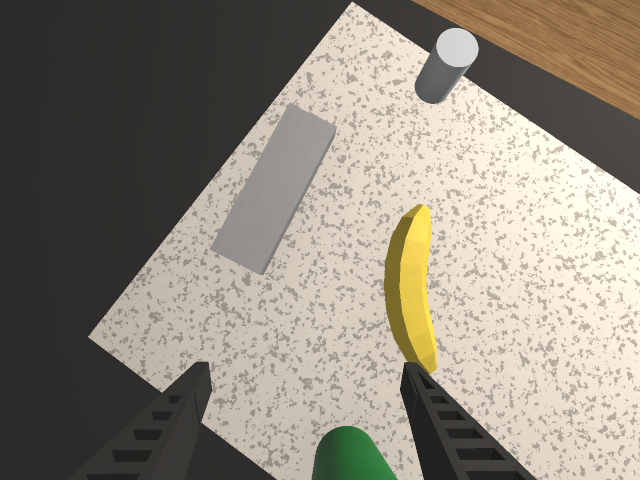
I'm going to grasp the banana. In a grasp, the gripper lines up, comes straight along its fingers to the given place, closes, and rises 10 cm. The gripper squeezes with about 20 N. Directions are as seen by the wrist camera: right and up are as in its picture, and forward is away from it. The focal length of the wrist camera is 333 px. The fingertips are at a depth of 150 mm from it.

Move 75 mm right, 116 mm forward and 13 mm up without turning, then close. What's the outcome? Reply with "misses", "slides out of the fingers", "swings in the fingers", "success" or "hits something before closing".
success
